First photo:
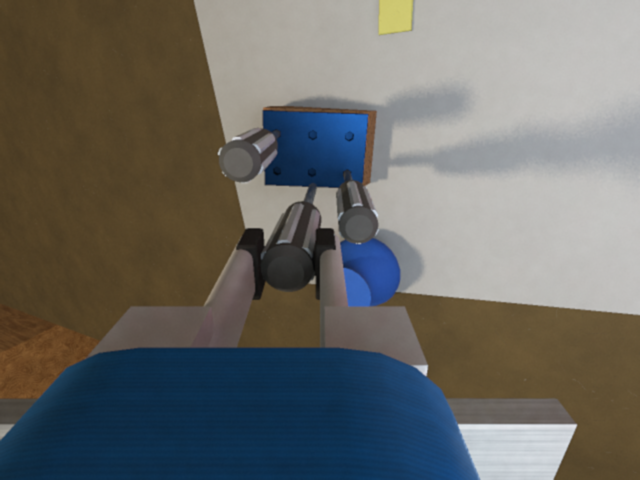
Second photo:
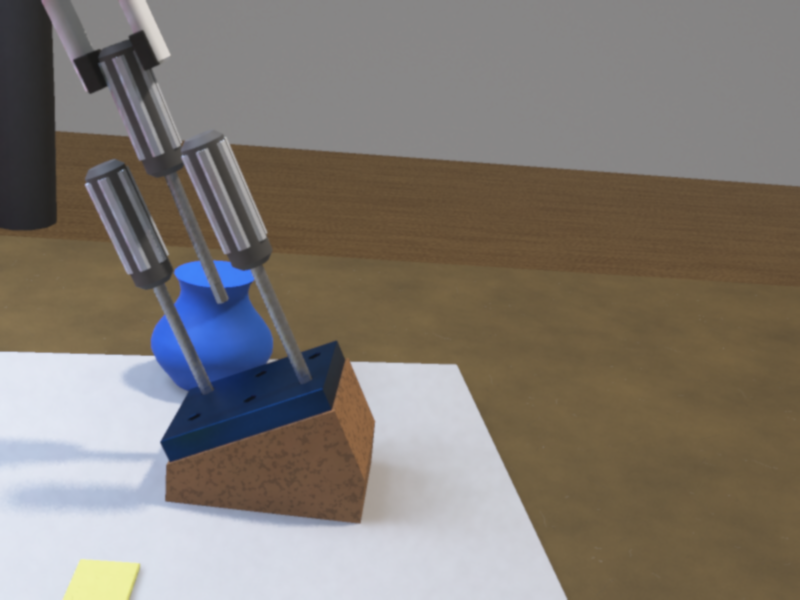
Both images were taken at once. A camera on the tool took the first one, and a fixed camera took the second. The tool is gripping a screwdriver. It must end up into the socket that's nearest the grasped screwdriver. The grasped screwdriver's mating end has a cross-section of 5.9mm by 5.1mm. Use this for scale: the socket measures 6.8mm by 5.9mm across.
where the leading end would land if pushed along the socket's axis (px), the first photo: [315, 174]
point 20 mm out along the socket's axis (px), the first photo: [310, 178]
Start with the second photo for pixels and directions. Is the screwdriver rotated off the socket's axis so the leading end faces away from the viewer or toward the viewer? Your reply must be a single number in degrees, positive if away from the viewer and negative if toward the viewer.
1
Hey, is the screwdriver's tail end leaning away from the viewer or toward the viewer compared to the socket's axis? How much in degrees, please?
toward, 1 degree
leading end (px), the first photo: [313, 186]
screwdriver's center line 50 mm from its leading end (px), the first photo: [306, 208]
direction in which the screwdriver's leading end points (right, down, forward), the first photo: [0.06, -0.39, 0.92]
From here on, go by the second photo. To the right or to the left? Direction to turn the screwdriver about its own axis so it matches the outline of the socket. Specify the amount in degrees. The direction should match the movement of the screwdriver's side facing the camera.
Can't tell exactly from this view: somewhere between 28 degrees left and 4 degrees right. A closer look or another angle would help.
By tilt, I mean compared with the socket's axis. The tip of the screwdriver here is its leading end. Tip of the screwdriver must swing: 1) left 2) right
2
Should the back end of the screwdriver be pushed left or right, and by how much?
Left, 2°
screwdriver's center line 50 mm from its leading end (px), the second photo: [182, 202]
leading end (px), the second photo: [223, 301]
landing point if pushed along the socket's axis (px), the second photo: [256, 374]
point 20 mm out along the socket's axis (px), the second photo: [243, 336]
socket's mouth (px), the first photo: [312, 172]
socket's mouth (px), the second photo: [260, 373]
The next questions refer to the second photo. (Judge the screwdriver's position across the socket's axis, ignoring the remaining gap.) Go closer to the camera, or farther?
Closer.
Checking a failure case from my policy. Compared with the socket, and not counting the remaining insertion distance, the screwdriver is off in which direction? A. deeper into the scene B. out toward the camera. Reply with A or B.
A
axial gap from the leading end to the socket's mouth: 39 mm
